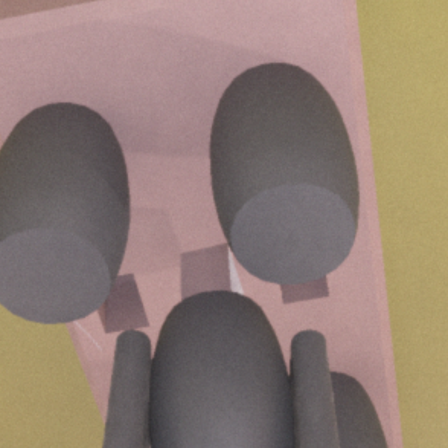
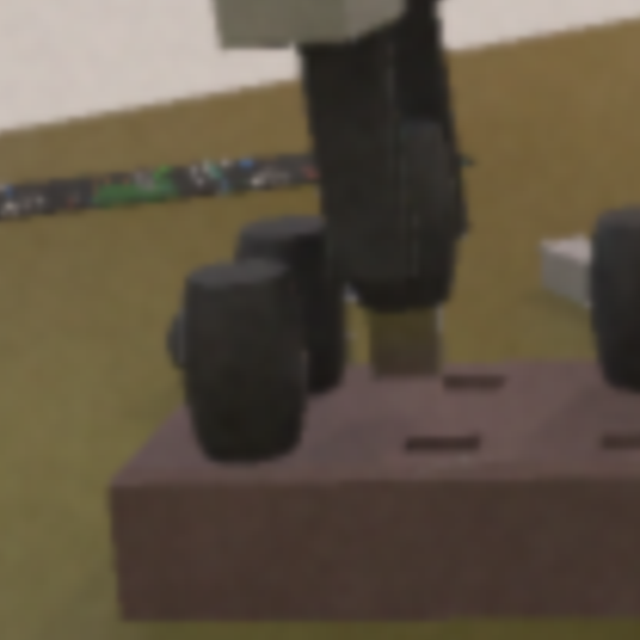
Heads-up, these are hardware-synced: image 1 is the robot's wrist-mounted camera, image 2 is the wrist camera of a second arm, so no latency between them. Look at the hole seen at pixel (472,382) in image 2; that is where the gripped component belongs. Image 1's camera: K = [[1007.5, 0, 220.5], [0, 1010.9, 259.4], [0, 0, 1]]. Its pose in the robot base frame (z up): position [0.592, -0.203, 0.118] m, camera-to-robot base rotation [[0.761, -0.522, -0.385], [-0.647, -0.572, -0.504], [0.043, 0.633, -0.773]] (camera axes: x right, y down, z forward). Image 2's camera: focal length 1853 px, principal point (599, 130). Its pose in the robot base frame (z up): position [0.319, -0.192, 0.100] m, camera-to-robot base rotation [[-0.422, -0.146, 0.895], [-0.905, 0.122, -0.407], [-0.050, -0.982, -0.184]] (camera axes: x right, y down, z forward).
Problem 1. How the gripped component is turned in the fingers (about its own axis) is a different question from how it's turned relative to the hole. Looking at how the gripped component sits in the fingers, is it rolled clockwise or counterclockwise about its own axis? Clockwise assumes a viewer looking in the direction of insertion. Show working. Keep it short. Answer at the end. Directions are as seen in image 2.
Across its tip, its midline runs from (376, 373) to (442, 370)
Square in the fingers, that would run from (378, 370) to (440, 373)
So it's rolled about 14° counterclockwise
Answer: counterclockwise

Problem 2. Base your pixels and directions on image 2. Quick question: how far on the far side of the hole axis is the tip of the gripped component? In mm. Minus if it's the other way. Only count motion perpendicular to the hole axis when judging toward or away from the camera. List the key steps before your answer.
Image 2: tip at (409, 372), hole at (472, 382)
Image 1: tip at (213, 274), hole at (301, 273)
Let g be the gap along the axis, d the offset away from image 2's camera, and s the offset to the right in image 2
s ≈ -8.3 mm
In image 2 it looks 2.0 mm out along the axis: 0.95 g + 0.31 d + 0.01 s = 2.0
In image 1 it looks -10.5 mm across the axis (right is positive): 0.98 d + 0.2 s = -10.5
Solving: g = 5.1 mm, d = -9.0 mm
Answer: -9.0

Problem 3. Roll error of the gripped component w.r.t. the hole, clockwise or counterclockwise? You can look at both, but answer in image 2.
counterclockwise
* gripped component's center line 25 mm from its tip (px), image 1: (222, 434)
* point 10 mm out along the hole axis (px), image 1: (310, 327)
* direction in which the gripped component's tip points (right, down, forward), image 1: [-0.04, -0.63, 0.77]
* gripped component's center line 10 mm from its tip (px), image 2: (404, 298)
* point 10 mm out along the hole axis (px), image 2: (467, 312)
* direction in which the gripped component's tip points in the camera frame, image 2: [0.05, 0.98, 0.18]
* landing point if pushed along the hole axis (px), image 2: (412, 408)
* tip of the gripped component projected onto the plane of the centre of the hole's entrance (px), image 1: (211, 248)
